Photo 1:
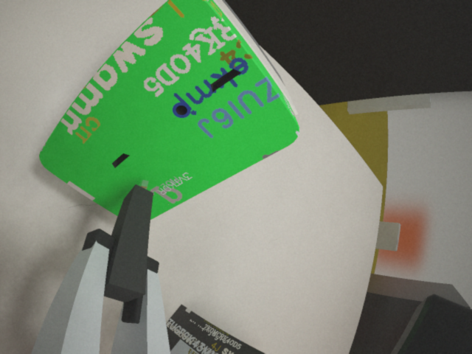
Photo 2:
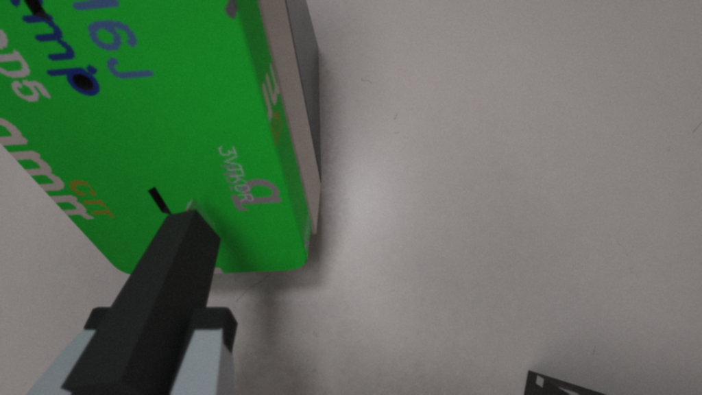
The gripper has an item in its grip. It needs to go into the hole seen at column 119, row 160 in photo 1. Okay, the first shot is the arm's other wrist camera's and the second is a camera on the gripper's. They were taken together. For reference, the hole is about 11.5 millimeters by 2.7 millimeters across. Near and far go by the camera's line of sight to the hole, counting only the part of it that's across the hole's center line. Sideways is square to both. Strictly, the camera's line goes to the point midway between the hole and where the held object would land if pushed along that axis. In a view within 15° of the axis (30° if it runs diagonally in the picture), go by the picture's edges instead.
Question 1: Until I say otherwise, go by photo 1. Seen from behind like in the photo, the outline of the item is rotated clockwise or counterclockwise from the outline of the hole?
counterclockwise
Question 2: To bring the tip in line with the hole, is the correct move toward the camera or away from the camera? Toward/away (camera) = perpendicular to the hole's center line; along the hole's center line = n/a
Toward
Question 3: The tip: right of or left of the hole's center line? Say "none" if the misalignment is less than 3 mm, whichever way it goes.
Right
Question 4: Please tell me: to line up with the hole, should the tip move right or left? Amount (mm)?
Left, 12.0 mm
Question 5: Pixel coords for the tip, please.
(140, 185)
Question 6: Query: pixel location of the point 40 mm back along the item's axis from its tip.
(121, 275)
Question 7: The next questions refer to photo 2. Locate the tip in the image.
(201, 211)
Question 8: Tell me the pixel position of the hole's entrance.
(159, 201)
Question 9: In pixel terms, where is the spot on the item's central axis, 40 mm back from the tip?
(141, 362)
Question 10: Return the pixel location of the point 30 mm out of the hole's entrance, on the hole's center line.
(110, 297)
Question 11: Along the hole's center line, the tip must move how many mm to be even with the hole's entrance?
4.6 mm
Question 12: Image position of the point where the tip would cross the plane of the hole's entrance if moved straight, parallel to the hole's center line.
(206, 199)
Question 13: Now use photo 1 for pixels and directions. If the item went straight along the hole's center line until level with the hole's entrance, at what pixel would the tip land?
(142, 178)
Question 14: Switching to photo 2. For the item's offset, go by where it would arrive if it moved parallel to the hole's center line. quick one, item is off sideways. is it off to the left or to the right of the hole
to the right
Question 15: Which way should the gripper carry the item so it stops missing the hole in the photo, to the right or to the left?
It should carry it to the left.
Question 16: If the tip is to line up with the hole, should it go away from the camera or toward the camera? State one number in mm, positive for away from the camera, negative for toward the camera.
7.9
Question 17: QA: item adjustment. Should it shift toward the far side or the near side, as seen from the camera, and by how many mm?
Far side, 7.9 mm
